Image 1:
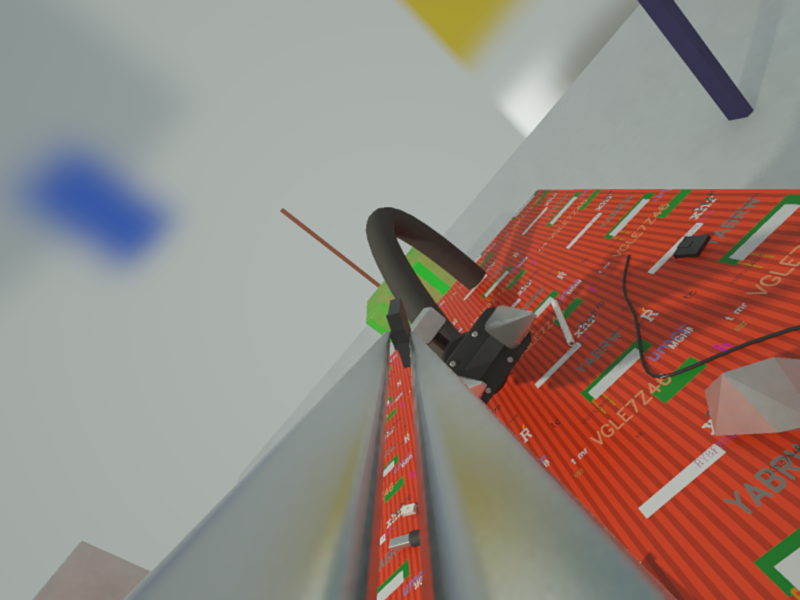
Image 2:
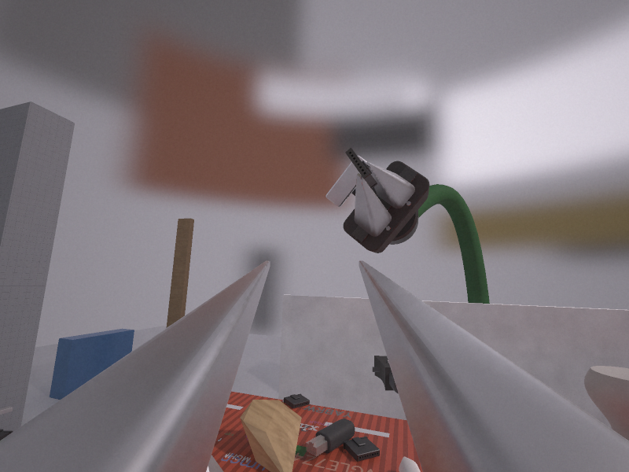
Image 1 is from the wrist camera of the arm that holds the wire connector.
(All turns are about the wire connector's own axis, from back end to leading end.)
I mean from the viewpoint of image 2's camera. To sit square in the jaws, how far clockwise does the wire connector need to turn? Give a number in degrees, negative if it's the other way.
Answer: -17
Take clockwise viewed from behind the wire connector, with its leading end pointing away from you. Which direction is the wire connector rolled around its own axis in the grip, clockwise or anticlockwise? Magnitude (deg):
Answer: 17° anticlockwise
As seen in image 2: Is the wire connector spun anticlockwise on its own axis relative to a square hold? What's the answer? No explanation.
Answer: No
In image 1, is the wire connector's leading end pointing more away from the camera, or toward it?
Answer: Away
